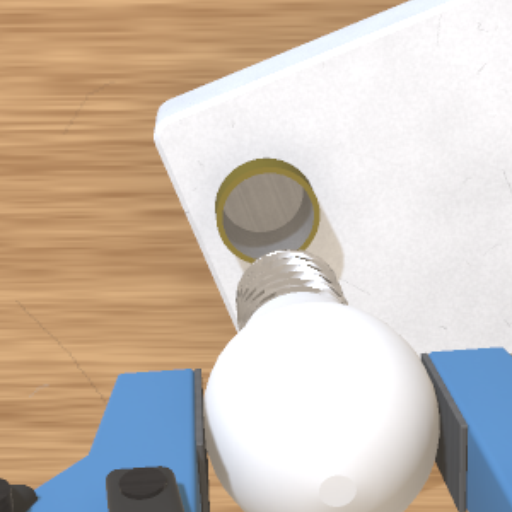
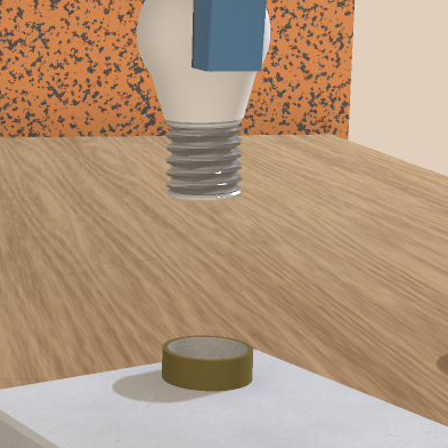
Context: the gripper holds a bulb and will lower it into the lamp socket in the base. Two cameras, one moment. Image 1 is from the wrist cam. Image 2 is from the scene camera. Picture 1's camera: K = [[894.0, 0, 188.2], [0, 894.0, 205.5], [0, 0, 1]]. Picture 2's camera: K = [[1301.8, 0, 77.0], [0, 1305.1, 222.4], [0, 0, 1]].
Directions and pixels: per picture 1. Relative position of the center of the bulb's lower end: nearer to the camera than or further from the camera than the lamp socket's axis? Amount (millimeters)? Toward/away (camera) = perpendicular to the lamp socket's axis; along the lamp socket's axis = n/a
further, 1.7 mm

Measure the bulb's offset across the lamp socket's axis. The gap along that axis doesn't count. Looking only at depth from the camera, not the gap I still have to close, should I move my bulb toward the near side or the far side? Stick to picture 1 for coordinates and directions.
Toward the near side.

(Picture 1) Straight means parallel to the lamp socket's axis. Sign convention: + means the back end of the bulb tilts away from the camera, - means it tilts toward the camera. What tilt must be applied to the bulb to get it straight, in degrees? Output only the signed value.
-2

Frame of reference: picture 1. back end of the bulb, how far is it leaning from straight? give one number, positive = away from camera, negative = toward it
+2°
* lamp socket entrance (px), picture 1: [268, 217]
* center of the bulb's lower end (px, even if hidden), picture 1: [287, 295]
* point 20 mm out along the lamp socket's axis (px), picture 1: [278, 253]
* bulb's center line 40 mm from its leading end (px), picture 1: [324, 441]
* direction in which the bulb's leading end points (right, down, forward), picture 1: [-0.01, -0.33, 0.94]
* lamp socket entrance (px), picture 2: [207, 347]
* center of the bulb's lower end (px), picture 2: [204, 195]
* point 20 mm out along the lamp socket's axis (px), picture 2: [210, 260]
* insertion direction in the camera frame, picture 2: [-0.01, 0.98, 0.19]
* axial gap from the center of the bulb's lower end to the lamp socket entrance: 34.6 mm
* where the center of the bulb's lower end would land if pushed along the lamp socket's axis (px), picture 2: [200, 348]
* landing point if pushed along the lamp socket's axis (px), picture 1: [268, 225]
